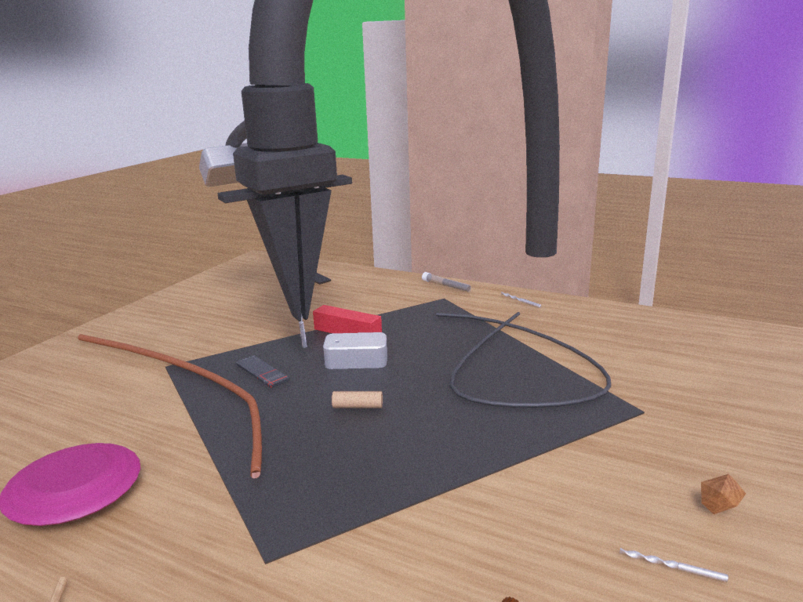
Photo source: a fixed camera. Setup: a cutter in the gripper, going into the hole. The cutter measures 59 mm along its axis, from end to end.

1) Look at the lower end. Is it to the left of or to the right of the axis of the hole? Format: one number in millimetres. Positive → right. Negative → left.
-30.6
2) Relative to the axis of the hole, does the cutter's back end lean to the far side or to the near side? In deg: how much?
Near side, 2°
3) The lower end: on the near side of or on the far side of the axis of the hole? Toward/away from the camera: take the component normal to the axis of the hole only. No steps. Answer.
Near side
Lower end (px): (304, 346)
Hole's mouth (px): (336, 341)
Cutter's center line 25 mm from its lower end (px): (301, 323)
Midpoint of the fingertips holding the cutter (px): (300, 318)
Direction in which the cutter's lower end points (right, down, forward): [0.07, 0.90, 0.42]
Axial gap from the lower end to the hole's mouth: 1.8 mm
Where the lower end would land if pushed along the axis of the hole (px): (304, 348)
